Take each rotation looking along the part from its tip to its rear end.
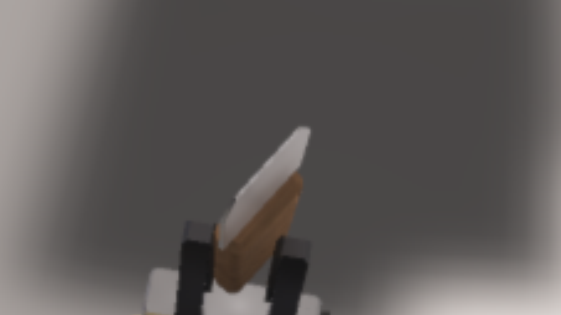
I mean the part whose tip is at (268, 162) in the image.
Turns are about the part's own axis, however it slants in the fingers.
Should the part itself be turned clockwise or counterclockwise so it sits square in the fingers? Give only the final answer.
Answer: Counterclockwise
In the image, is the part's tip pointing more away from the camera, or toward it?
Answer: Toward
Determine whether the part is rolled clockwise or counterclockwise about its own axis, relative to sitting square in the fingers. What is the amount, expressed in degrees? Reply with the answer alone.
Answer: 32° clockwise
